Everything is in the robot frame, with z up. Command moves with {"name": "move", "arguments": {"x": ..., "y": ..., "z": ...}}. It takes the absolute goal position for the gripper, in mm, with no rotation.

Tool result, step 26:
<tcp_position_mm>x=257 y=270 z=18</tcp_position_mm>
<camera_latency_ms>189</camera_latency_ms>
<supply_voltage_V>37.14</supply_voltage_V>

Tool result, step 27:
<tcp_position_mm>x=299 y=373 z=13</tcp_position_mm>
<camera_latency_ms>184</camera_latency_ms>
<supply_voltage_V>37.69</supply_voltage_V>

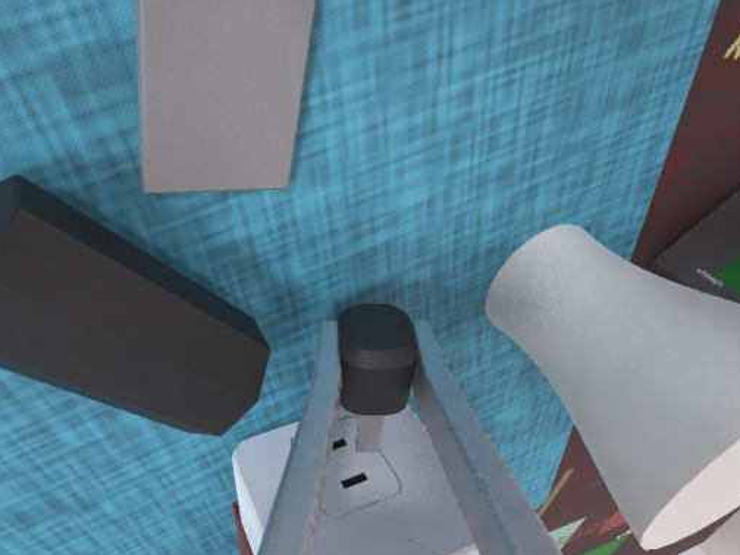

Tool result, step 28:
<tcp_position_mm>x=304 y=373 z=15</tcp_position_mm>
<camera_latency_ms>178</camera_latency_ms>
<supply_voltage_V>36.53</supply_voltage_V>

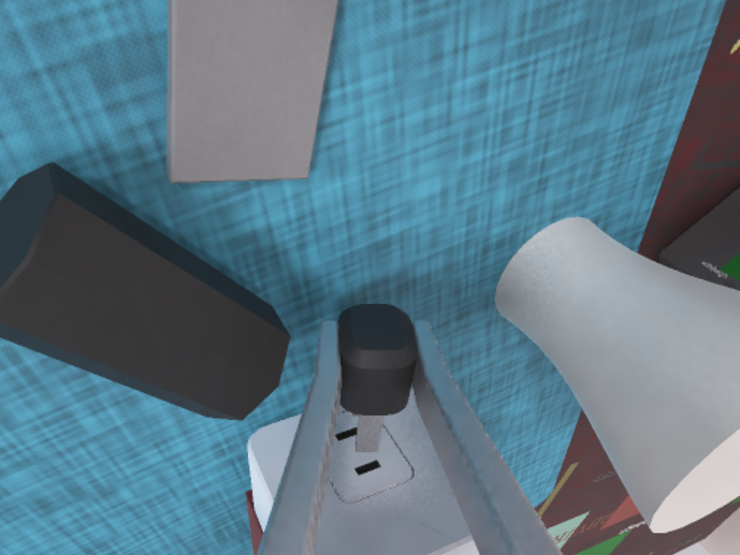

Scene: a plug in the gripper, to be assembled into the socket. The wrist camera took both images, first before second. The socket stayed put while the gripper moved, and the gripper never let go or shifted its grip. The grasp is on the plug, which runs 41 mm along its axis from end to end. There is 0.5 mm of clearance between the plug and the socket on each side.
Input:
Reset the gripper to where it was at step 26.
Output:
{"name": "move", "arguments": {"x": 257, "y": 270, "z": 18}}
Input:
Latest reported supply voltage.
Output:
36.53 V
